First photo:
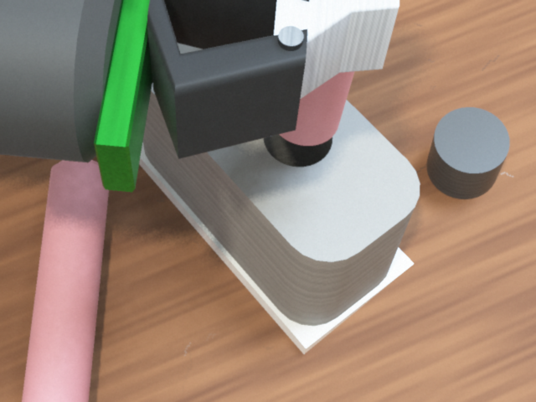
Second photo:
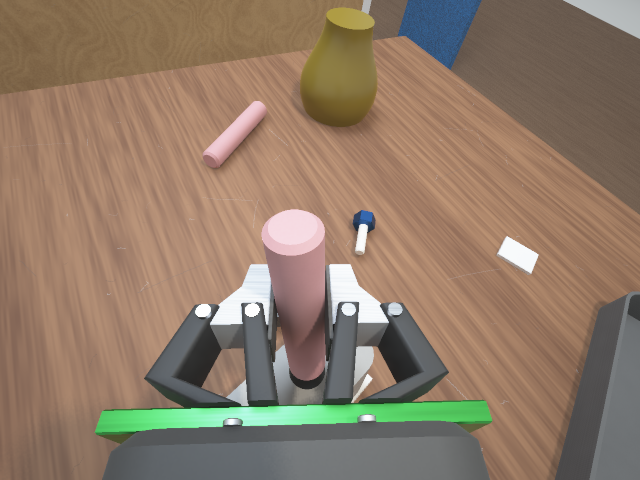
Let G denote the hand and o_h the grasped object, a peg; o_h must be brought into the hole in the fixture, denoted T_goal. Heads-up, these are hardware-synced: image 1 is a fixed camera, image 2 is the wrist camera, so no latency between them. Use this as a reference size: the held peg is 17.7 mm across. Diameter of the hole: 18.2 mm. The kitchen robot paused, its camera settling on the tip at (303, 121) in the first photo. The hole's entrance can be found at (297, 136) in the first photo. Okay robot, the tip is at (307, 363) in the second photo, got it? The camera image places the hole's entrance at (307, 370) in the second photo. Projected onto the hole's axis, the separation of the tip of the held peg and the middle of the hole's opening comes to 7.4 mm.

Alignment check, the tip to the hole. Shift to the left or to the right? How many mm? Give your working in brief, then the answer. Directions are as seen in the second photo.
Tip at (307, 363), hole at (307, 370)
Gap along the axis ≈ 7.4 mm
Pushed straight in, it lands at (307, 368)
Its miss has a component of 0.2 px to the left
Scale that way ≈ 1.99 px/mm
Offset = 0.2 / 1.99 = 0.1 mm
Answer: Right, 0.1 mm
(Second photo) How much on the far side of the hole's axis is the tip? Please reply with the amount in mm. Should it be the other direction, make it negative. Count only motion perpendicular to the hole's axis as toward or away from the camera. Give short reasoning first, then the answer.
The second photo: tip at (307, 363), hole at (307, 370)
The first photo: tip at (303, 121), hole at (297, 136)
Let g be the gap along the axis, d the offset away from the second photo's camera, and s the offset to the right in the second photo
s ≈ -0.1 mm
In the second photo it looks 3.1 mm out along the axis: 0.31 g + 0.95 d = 3.1
In the first photo it looks 4.1 mm out along the axis: 0.54 g + 0.01 d - 0.84 s = 4.1
Solving: g = 7.4 mm, d = 0.8 mm
Answer: 0.8
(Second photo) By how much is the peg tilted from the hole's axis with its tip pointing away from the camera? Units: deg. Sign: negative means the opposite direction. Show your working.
If it were straight, the peg would be seen about 19° from end-on
It's seen about 22° from end-on
Its tail end leans 22 - 19 = 3° further from the camera, so its tip points nearer to the camera
Answer: -3
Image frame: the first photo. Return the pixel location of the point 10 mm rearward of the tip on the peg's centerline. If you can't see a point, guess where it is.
(309, 97)
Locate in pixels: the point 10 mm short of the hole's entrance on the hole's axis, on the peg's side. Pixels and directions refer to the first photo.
(301, 115)
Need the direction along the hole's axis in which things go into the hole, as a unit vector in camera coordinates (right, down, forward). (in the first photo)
[-0.05, 0.47, 0.88]
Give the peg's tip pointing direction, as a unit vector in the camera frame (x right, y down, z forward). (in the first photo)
[-0.11, 0.52, 0.85]
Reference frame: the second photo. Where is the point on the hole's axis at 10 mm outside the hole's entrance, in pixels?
(307, 363)
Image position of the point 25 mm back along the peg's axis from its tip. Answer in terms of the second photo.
(304, 340)
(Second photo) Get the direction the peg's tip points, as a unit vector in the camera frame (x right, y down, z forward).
[0.01, 0.68, 0.74]
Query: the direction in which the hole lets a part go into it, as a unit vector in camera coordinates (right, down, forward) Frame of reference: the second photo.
[-0.05, 0.64, 0.77]
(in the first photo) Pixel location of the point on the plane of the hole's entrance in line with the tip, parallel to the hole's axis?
(301, 137)
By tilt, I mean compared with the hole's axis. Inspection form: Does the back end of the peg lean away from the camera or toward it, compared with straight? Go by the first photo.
The back end leans 4° away from the camera.
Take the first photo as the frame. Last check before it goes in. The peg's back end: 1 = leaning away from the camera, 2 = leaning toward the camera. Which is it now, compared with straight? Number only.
1
